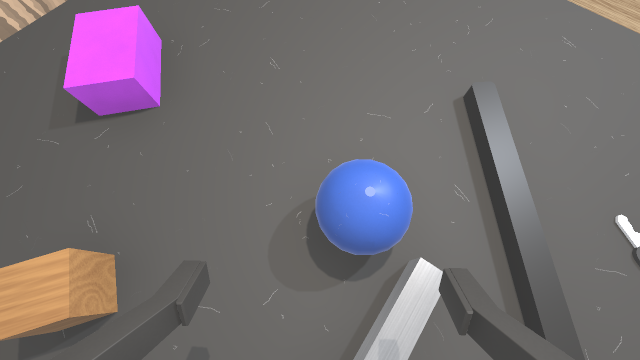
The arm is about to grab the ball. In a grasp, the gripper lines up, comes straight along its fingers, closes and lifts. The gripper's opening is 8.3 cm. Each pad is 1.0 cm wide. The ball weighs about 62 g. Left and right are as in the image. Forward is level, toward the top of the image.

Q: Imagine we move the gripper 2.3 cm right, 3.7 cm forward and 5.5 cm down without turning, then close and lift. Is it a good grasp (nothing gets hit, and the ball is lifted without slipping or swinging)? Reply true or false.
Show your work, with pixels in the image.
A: Open fingertips: (292, 209) and (434, 213)
Their height above the table: 3.6 cm
Way in: clear.
The fingers overlap it by 2.0 cm from their tips.
Width at the pads: 5.4 cm
Once gripped, the pads press on it about 15° from head-on.
Weight: about 62 g
Center of mass: (362, 206)
The pads can hold that.
Answer: true

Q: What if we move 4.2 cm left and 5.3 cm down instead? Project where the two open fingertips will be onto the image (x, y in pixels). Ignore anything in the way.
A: (167, 276) and (321, 281)

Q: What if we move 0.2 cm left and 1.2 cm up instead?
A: (189, 270) and (450, 277)

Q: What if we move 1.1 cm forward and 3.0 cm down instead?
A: (235, 251) and (412, 256)

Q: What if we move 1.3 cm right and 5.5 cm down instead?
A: (270, 276) and (424, 281)
